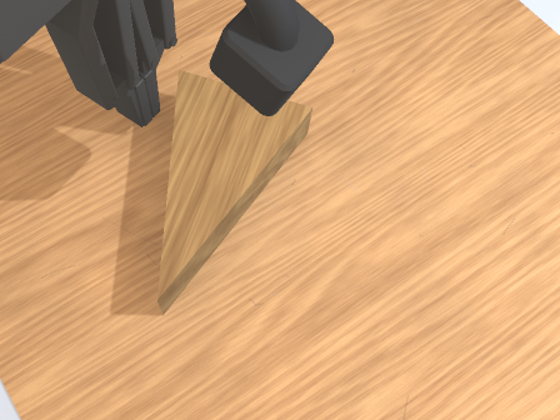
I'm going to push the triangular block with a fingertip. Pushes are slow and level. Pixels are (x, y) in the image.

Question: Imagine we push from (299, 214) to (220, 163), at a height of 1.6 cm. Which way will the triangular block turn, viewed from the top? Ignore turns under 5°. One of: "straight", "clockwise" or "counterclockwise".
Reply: straight
